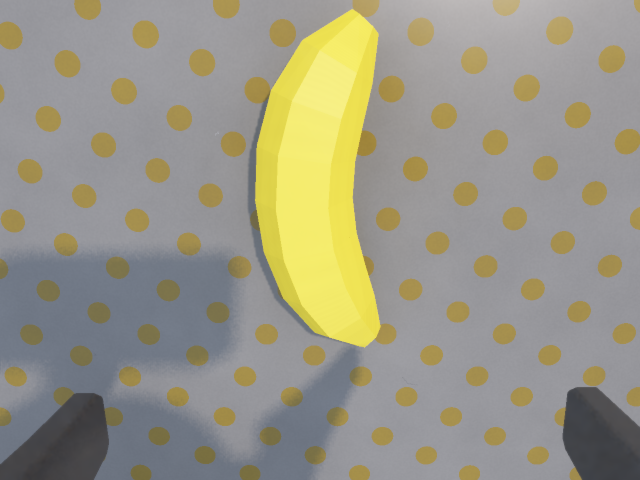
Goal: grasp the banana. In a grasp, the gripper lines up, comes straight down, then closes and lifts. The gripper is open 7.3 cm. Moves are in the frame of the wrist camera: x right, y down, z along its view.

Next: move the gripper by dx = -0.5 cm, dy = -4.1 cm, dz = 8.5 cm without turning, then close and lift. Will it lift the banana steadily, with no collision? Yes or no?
Yes

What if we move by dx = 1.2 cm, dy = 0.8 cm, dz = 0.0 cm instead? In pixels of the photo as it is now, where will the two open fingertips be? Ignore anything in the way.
[179, 470] and [639, 465]

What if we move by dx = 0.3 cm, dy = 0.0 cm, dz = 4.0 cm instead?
[184, 366] and [505, 361]
